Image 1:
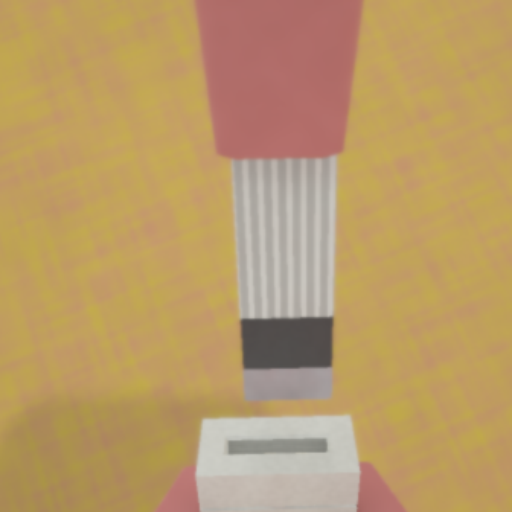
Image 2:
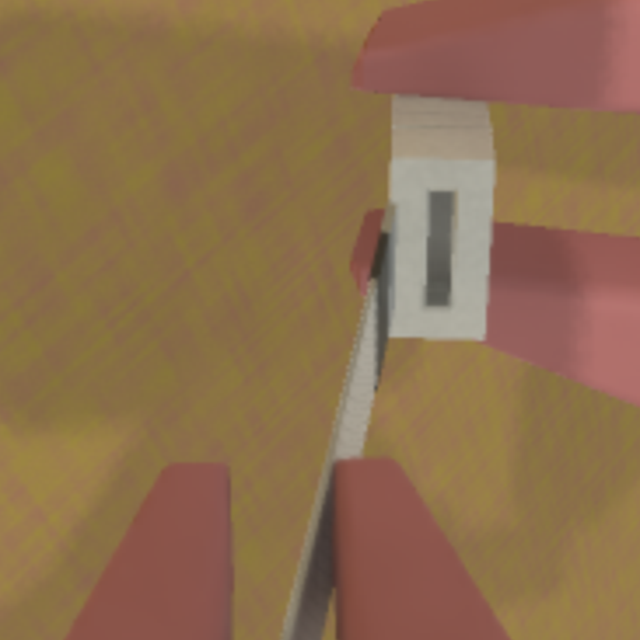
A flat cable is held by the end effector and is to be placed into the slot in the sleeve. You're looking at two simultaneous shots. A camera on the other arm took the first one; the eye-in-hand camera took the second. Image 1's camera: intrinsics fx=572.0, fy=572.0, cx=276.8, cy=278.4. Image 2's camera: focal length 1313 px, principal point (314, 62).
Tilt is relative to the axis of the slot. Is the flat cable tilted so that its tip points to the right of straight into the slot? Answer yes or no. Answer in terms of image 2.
yes
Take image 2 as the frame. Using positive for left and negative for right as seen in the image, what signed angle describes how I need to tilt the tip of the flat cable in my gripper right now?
6.7°
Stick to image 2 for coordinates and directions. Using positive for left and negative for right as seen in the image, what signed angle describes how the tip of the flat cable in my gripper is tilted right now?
-6.7°
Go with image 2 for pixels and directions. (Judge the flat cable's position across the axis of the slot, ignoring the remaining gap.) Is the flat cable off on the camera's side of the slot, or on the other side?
the camera's side
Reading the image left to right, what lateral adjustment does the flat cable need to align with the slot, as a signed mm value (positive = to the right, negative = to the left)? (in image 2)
+3.7 mm
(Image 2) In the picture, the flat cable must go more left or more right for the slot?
More right
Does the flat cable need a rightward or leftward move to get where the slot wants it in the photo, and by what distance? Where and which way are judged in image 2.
Rightward, 3.7 mm
